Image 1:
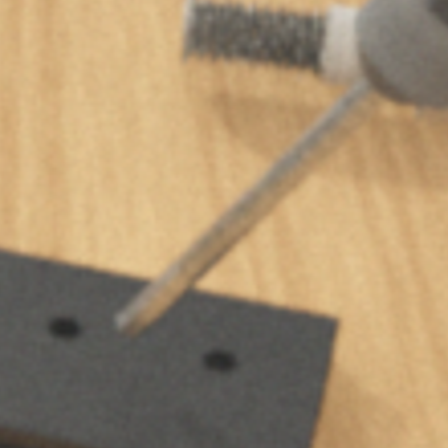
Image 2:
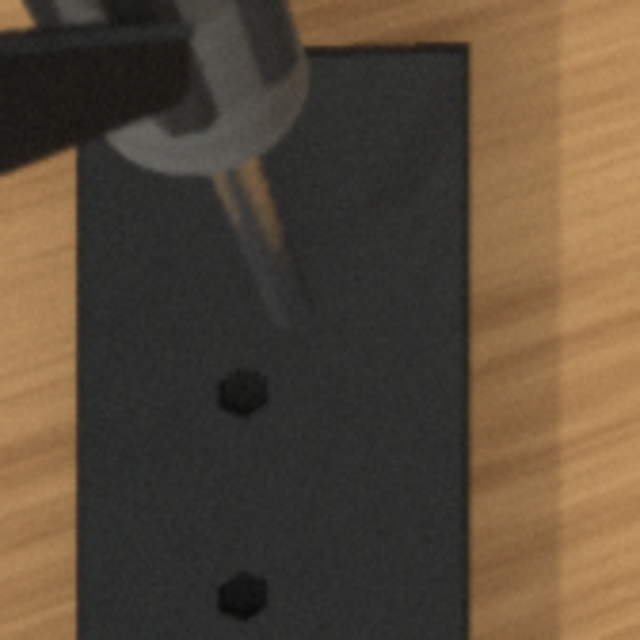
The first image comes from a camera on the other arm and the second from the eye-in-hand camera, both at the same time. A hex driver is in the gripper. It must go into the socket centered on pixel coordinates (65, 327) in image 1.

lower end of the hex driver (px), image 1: (127, 328)
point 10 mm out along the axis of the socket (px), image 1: (72, 248)
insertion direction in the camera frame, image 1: [-0.05, 0.80, 0.60]
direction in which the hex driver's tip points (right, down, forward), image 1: [-0.56, 0.59, 0.59]
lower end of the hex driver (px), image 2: (293, 313)
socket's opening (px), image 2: (243, 392)
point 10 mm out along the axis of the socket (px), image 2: (223, 425)
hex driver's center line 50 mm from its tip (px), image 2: (177, 19)
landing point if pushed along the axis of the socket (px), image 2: (301, 300)
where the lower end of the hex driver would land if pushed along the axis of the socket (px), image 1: (123, 366)

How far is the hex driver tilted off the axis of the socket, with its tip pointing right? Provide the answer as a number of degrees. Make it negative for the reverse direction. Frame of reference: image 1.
-32

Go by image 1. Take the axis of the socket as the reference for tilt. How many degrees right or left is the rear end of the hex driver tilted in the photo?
32° right.

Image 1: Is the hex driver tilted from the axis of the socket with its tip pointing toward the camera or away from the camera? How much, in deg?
away, 4°

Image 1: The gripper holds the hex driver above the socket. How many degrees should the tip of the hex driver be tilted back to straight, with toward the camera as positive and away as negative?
+4°

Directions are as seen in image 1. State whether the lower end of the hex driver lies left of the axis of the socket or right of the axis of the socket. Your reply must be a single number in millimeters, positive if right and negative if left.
+6

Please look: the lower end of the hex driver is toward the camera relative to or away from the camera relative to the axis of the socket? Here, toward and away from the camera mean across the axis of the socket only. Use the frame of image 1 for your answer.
toward

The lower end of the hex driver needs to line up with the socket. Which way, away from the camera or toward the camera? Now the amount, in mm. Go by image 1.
away, 5 mm

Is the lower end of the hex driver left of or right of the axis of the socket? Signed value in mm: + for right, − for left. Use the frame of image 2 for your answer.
+4

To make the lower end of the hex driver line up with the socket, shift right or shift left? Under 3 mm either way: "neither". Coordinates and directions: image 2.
left

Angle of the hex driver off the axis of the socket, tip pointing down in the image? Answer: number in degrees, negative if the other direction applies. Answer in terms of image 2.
+32

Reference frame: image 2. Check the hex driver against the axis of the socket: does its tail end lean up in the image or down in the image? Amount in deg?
up, 32°
